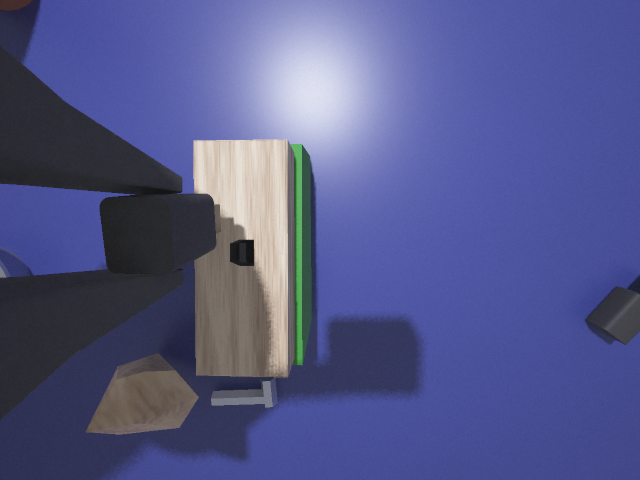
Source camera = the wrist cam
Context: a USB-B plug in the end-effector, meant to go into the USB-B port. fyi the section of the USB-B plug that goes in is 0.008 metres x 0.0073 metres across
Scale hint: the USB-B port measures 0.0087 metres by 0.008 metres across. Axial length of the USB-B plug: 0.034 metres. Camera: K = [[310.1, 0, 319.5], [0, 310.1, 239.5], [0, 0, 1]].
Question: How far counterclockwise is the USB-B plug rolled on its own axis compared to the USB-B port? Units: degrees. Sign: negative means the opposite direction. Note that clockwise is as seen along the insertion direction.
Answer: 0

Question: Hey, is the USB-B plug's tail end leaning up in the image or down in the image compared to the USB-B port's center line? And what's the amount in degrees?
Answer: 8° down

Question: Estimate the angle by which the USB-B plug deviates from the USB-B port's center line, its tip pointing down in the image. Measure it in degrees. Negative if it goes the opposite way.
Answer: -8

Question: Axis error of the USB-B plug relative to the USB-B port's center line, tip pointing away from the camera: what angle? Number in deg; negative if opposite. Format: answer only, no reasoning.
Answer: 1

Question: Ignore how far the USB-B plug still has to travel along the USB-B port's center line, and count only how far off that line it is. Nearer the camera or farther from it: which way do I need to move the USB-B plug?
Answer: Nearer the camera.

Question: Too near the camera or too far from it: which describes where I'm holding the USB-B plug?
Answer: Too far from it.
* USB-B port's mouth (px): (242,252)
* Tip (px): (208,217)
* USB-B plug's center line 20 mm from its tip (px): (175,226)
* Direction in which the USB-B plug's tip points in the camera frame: [0.02, -0.17, 0.99]
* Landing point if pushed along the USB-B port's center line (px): (221,219)
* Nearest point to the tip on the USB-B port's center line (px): (231,255)
